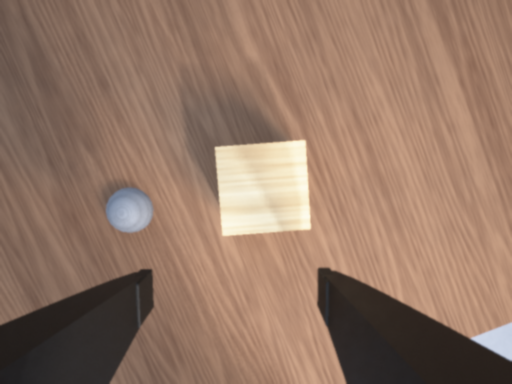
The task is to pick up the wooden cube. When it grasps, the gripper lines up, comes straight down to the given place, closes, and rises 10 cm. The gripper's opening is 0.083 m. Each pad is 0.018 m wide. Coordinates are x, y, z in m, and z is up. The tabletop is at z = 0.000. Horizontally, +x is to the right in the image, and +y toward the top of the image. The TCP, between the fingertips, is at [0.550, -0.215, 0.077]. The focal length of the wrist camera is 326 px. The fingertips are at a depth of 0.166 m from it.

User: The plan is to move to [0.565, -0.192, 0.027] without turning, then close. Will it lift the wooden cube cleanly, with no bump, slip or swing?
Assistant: Yes

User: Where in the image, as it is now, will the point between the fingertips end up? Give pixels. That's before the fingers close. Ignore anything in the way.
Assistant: [262, 223]

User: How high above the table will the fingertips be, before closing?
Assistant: 0.027 m

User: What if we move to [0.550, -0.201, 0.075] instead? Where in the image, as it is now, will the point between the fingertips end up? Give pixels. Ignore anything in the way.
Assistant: [235, 259]
